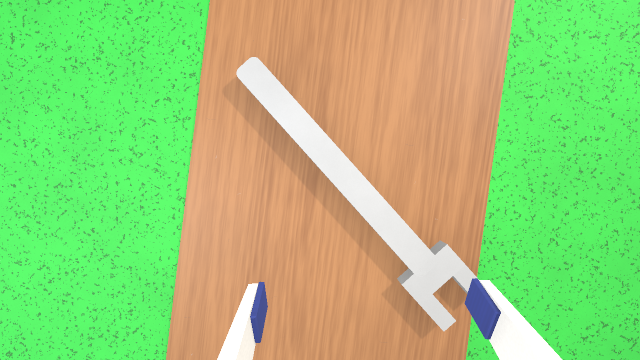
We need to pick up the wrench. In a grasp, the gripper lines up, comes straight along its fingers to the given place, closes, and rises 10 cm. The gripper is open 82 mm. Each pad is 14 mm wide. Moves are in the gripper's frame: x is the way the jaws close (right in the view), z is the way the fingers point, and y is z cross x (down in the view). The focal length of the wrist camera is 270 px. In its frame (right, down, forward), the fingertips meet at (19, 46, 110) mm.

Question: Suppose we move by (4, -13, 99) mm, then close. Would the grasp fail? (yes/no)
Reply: yes
